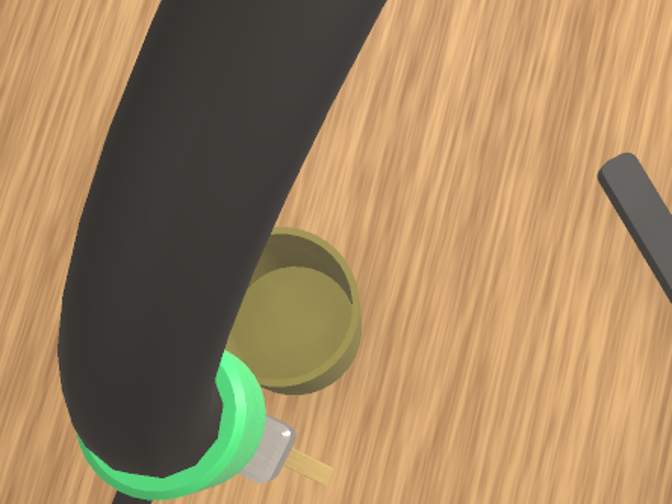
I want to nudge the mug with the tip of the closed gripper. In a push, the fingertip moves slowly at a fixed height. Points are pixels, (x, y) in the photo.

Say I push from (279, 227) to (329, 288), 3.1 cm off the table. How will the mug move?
It slides, and turns clockwise by about 35° (seen from above).
